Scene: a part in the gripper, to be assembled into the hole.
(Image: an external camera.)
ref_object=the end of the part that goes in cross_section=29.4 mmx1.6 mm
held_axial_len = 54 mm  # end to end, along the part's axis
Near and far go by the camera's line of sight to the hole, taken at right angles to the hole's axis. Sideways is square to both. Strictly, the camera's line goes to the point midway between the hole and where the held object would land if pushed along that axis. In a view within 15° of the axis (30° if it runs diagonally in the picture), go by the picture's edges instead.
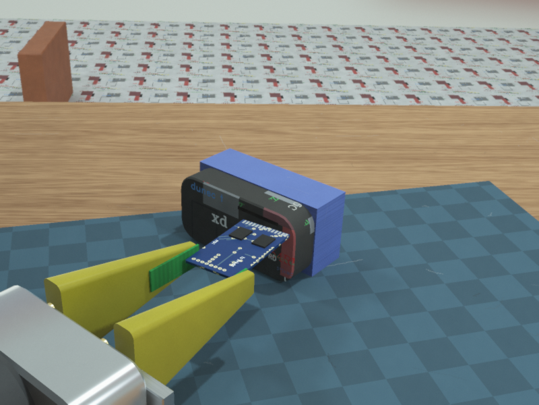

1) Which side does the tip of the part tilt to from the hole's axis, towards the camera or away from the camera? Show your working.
If it were straight, the part would be seen about 47° from end-on
It's seen about 39° from end-on
Its back end leans 47 - 39 = 8° towards the camera, so its tip points away from the camera
Final answer: Away

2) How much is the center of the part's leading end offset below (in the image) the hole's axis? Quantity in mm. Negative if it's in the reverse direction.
8.2

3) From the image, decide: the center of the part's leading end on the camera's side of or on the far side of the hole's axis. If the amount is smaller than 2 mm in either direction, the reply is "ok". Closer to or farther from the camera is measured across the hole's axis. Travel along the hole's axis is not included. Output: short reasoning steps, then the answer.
Tip at (266, 228), hole at (257, 216)
Gap along the axis ≈ 12.4 mm
Pushed straight in, it lands at (280, 219)
Its miss has a component of 18.0 px towards the camera
Scale that way ≈ 1.22 px/mm
Offset = 18.0 / 1.22 = 14.8 mm
Final answer: Camera's side
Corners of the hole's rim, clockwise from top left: (237, 205), (278, 223), (278, 226), (237, 209)
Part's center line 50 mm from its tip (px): (214, 267)
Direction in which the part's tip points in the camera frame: [0.50, -0.35, 0.79]
